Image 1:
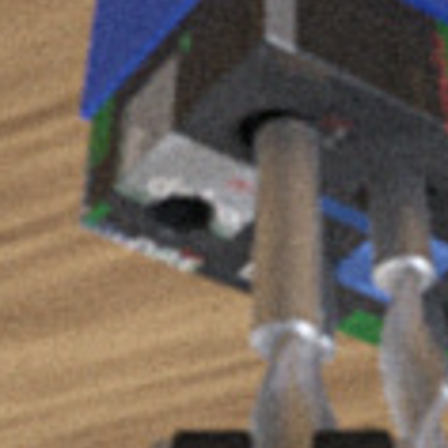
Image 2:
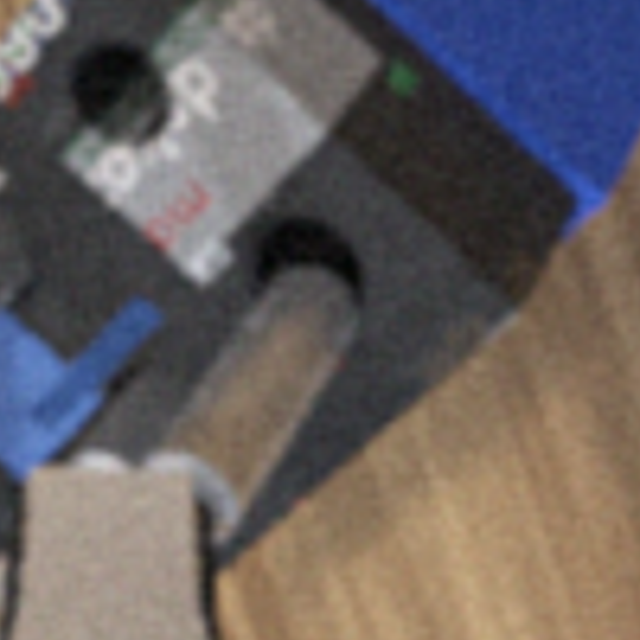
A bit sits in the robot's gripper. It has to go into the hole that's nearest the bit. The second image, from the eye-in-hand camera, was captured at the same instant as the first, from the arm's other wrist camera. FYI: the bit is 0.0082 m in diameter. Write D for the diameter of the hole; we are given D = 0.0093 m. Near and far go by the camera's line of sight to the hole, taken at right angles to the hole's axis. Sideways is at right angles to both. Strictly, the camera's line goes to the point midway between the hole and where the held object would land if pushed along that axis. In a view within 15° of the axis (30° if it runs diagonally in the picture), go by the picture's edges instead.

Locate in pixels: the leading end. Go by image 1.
(287, 135)
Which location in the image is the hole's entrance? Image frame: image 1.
(271, 136)
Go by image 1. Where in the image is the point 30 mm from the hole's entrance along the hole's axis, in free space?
(272, 327)
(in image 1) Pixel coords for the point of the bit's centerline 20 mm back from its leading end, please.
(287, 256)
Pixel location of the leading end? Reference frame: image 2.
(314, 307)
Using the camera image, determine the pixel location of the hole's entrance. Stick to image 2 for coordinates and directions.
(303, 273)
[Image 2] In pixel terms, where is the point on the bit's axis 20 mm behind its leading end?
(238, 421)
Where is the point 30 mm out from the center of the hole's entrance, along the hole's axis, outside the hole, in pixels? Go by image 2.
(175, 453)
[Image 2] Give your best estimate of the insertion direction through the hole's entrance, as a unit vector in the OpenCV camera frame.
[0.39, -0.57, 0.72]
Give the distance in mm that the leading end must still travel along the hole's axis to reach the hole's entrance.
1.2 mm
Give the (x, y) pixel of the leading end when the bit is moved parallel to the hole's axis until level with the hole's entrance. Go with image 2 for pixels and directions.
(319, 300)
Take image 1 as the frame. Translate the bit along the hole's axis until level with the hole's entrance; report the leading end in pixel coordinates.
(287, 128)
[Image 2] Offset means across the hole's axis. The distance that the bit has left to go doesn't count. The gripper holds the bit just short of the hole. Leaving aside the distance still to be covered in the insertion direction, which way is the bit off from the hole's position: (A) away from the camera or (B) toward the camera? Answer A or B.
A
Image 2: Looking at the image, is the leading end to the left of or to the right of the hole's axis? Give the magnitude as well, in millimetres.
2.4 mm right
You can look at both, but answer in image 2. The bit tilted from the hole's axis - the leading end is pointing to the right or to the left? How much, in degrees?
0 degrees
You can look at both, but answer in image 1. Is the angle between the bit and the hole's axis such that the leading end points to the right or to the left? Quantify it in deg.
1 degree right
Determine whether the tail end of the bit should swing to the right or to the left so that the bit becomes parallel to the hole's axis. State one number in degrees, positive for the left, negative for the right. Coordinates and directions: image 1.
-1
